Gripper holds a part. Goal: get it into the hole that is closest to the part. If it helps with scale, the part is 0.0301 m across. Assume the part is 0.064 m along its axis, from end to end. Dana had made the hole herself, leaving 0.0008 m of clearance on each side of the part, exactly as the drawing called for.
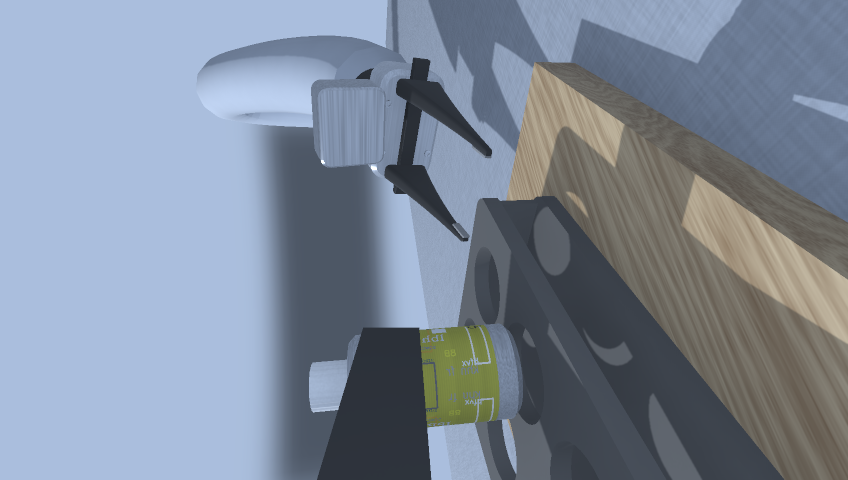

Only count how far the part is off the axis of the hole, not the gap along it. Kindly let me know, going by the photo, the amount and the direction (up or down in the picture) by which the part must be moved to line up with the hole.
Down, 1.3 mm
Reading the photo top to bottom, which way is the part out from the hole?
Toward the top
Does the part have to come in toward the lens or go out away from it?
in
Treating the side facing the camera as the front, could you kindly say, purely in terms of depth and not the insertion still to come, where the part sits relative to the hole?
Behind it
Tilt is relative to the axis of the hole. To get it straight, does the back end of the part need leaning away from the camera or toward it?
Toward the camera
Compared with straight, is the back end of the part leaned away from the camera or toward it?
Away from the camera
